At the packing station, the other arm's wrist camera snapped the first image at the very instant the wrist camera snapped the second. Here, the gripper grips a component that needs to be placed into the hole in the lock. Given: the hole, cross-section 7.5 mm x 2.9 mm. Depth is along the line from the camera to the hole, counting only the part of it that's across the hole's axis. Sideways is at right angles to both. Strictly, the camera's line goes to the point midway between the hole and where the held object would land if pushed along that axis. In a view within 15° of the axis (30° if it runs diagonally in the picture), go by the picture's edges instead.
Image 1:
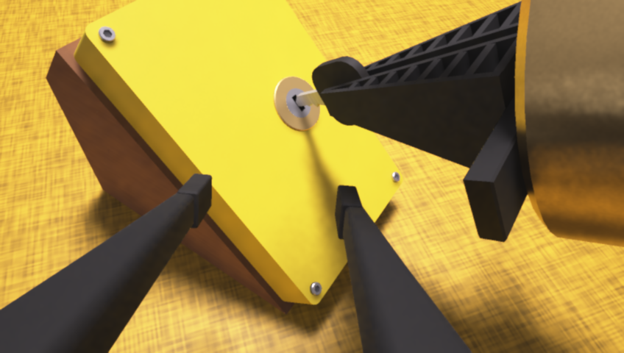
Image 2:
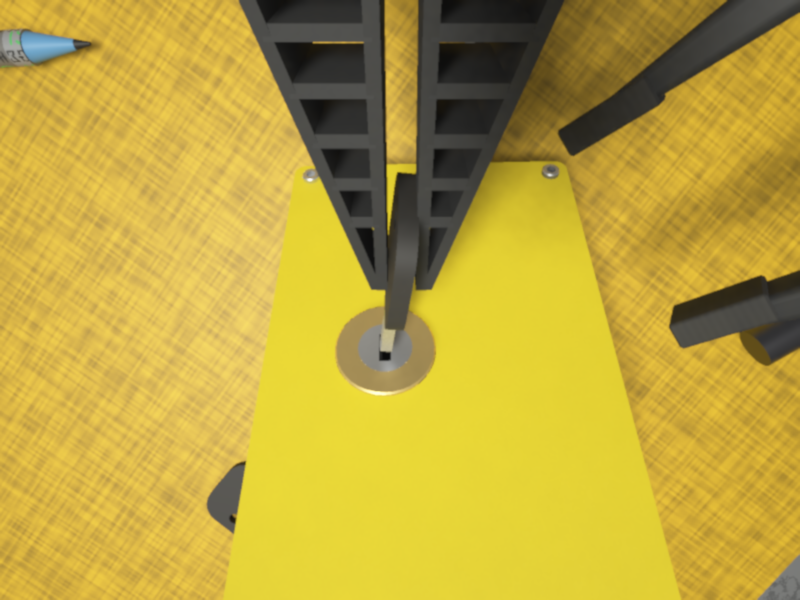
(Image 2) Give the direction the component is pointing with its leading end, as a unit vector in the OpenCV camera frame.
[-0.12, 0.67, 0.74]
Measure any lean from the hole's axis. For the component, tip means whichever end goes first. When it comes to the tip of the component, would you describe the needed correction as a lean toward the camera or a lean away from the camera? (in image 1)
Toward
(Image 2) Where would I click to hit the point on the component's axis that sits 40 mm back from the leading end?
(405, 218)
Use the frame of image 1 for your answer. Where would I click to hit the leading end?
(299, 102)
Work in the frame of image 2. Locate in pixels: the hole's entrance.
(385, 347)
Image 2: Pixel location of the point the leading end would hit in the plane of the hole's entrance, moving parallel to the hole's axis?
(385, 347)
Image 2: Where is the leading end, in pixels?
(385, 346)
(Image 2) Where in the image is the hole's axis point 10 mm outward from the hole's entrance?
(383, 325)
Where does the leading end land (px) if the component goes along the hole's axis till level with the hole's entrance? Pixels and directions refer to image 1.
(298, 102)
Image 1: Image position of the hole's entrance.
(298, 103)
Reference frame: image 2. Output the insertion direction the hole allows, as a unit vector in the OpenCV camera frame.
[0.02, 0.57, 0.82]
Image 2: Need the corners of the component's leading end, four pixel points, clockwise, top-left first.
(380, 342), (390, 343), (390, 350), (379, 349)
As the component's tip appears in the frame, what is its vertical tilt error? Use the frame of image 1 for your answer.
Tip tilted up
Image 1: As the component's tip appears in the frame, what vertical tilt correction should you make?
Tip tilted down
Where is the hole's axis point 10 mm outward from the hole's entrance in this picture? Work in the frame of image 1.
(312, 95)
